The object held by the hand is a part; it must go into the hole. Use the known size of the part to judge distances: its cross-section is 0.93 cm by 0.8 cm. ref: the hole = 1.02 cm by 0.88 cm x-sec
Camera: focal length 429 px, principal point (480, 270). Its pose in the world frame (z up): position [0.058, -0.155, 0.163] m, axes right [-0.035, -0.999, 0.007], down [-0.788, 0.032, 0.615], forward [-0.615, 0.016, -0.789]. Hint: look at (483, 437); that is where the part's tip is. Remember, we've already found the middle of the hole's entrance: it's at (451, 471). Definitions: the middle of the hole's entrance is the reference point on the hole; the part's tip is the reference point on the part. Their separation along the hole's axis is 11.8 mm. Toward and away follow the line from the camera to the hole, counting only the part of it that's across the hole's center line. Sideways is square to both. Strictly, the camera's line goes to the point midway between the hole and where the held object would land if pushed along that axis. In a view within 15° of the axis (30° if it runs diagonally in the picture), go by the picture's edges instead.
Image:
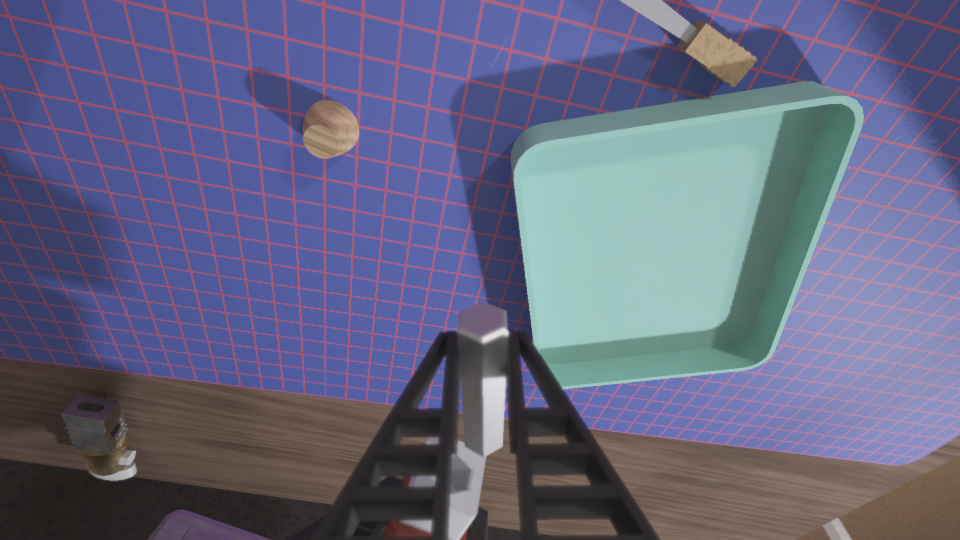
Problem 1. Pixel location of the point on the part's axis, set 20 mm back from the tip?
(483, 382)
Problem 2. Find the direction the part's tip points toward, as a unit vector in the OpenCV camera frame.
[0.01, 0.77, 0.64]
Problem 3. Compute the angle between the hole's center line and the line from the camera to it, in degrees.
34
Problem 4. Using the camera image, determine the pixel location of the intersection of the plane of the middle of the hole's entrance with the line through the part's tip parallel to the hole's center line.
(466, 466)
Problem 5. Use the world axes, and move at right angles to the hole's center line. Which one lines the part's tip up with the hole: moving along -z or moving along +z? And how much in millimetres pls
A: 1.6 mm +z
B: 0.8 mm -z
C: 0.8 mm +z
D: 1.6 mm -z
A
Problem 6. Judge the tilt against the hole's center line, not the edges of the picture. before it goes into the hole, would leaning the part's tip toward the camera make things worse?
no
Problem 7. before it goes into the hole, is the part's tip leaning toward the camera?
no
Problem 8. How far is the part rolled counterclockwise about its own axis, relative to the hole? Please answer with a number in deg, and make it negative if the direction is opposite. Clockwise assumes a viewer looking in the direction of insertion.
10
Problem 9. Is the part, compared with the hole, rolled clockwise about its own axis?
No
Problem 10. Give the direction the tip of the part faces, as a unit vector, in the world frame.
[-1.00, 0.03, -0.03]
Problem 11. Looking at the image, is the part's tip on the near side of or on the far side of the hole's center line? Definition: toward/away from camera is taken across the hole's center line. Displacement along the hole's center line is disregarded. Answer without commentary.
Far side
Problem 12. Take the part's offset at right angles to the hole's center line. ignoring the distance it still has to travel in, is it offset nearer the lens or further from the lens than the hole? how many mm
further from the lens, 3.1 mm
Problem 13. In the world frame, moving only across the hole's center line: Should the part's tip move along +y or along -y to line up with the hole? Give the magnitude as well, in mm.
3.2 mm +y
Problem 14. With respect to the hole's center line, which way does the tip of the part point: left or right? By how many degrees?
16° right
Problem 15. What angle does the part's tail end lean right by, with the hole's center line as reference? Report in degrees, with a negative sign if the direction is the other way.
-16
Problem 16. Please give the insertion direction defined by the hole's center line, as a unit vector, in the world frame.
[-0.93, 0.37, 0.06]
